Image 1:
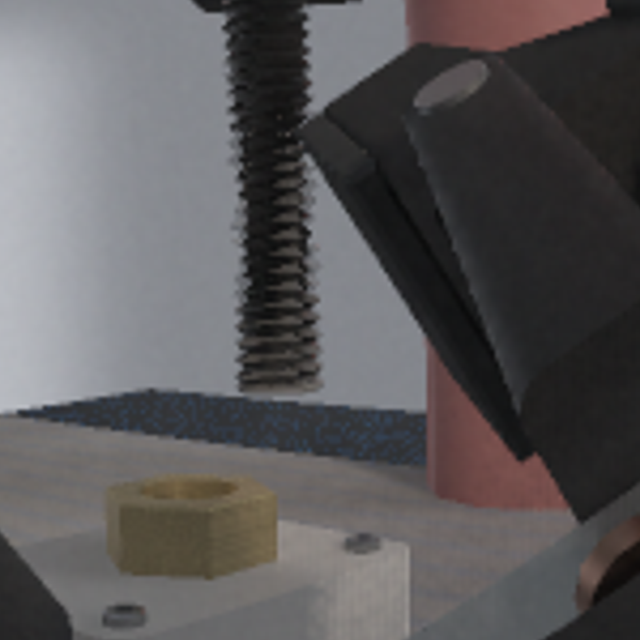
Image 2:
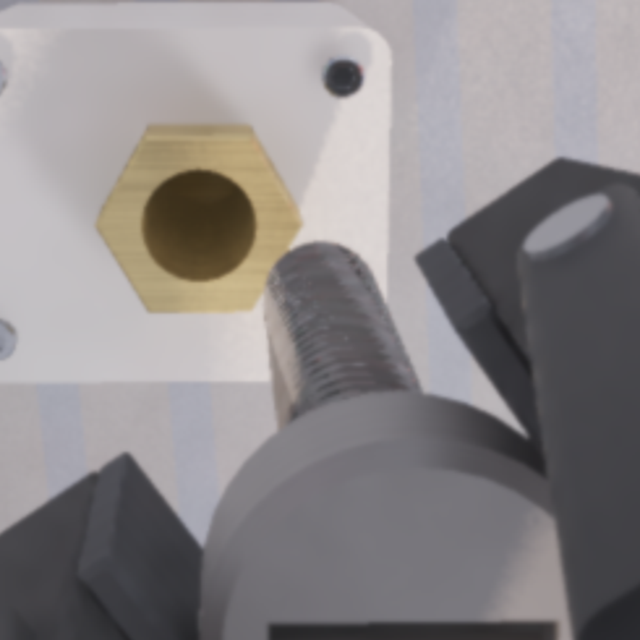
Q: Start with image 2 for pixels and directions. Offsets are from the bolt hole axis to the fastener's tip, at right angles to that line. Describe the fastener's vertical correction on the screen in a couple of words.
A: Move it up
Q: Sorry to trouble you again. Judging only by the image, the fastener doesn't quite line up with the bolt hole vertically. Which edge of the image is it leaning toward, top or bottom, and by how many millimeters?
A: Bottom, 4.7 mm
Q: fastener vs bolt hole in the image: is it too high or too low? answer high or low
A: low
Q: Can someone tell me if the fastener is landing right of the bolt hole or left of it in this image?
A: It's landing right of it.
